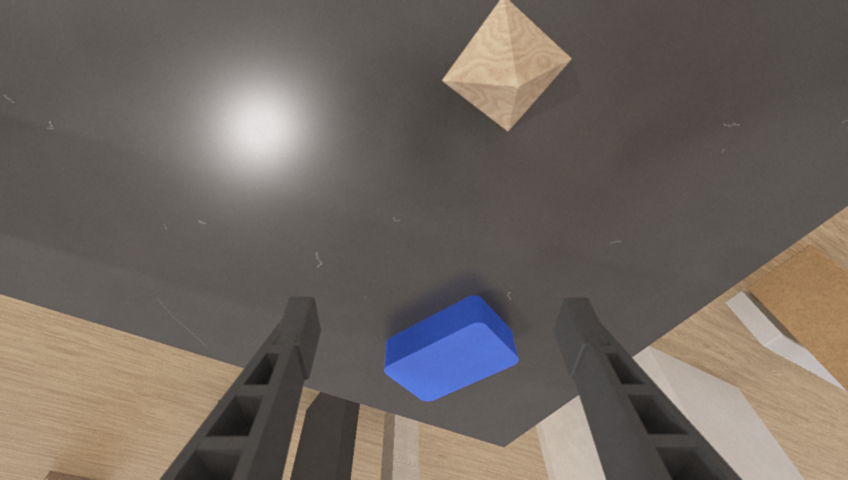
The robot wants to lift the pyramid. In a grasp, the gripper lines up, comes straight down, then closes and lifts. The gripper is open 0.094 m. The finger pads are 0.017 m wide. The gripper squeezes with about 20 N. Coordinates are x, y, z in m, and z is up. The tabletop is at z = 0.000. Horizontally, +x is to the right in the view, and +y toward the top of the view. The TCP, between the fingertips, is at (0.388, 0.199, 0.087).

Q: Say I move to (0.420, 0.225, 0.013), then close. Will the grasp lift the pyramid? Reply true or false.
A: false

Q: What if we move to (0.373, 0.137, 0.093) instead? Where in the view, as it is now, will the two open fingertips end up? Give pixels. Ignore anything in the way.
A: (306, 414) and (505, 414)

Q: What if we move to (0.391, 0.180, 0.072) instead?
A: (339, 317) and (547, 318)
